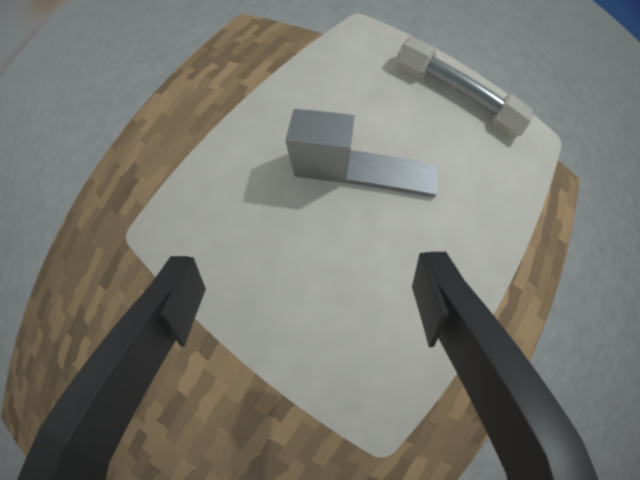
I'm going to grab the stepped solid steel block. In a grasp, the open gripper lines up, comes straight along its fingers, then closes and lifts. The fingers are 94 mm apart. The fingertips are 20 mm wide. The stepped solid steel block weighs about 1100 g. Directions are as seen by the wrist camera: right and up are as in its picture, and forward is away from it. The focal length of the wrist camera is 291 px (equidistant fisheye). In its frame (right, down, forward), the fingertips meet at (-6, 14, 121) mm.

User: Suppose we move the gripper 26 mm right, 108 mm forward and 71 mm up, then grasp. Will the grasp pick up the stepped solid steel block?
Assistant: No.
